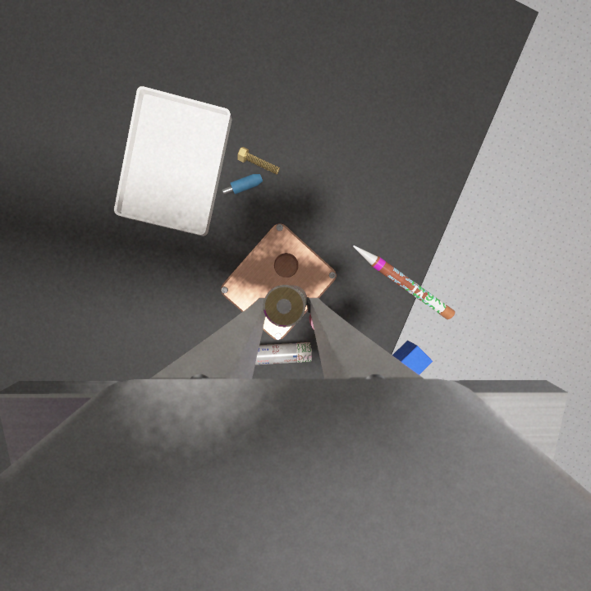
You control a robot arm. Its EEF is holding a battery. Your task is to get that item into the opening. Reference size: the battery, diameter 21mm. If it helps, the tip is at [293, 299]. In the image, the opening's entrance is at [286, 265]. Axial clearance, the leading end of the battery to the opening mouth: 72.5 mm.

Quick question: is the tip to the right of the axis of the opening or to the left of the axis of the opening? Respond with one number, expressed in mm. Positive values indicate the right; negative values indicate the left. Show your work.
Tip at [293, 299], opening at [286, 265]
Gap along the axis ≈ 72.5 mm
Pushed straight in, it lands at [290, 293]
Its miss has a component of 3.8 px to the right
Scale that way ≈ 1.03 px/mm
Offset = 3.8 / 1.03 = 3.7 mm
=> 3.7
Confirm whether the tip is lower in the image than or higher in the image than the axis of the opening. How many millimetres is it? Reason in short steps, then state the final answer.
Tip at [293, 299], opening at [286, 265]
Gap along the axis ≈ 72.5 mm
Pushed straight in, it lands at [290, 293]
Its miss has a component of 28.0 px toward the bottom of the picture
Scale that way ≈ 1.03 px/mm
Offset = 28.0 / 1.03 = 27.2 mm
=> 27.2 mm lower
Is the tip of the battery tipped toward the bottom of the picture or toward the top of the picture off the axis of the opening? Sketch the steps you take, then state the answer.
Tip at [293, 299]
50 mm back along its center line: [287, 303]
If it were straight, that would be at [296, 307]
The difference has a component of 3.5 px toward the top of the picture
At about 1.78 px/mm, that's 3.5 / 1.78 = 2.0 mm
Its back end leans asin(2.0 / 50) = 2° that way, so its tip points toward the bottom of the picture
=> down
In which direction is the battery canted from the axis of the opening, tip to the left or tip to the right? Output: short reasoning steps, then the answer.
Tip at [293, 299]
50 mm back along its center line: [287, 303]
If it were straight, that would be at [296, 307]
The difference has a component of 9.0 px to the left
At about 1.79 px/mm, that's 9.0 / 1.79 = 5.0 mm
Its back end leans asin(5.0 / 50) = 6° that way, so its tip points to the right
=> right
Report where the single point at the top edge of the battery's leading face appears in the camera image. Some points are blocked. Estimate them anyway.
[293, 285]
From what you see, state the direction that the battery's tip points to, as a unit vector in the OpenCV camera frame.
[0.05, -0.03, 1.00]
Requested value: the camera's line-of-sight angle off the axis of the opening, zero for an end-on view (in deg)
2
